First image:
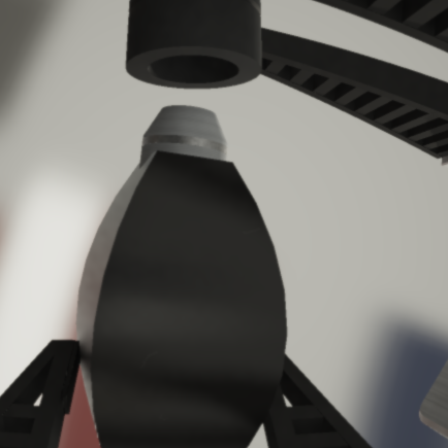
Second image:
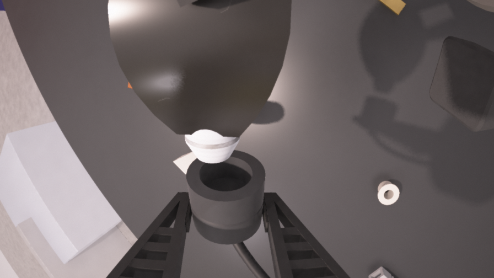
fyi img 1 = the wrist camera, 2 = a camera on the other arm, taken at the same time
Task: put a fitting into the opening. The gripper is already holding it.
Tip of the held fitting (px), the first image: (188, 112)
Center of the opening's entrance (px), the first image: (193, 70)
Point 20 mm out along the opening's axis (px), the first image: (191, 170)
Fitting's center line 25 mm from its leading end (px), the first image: (174, 236)
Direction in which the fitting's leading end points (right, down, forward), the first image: [0.11, -0.99, -0.01]
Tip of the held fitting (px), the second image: (213, 153)
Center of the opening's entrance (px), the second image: (225, 172)
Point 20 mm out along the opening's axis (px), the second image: (224, 120)
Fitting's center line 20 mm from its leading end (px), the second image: (210, 93)
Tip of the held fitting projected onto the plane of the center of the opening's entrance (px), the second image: (214, 172)
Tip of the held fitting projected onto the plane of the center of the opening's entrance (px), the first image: (189, 75)
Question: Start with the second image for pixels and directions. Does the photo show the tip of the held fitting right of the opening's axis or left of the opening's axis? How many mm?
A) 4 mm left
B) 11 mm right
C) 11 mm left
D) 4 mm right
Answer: A
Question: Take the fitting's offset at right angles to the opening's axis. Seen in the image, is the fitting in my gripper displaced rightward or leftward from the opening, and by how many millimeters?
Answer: Leftward, 4 mm
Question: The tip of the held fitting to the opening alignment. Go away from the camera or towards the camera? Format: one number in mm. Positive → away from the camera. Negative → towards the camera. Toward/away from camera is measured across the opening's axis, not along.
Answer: 0
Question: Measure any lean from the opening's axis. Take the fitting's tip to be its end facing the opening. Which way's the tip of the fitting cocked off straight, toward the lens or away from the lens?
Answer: Toward
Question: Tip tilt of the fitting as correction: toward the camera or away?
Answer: As correction, the tip should be tilted 5° away from the camera.
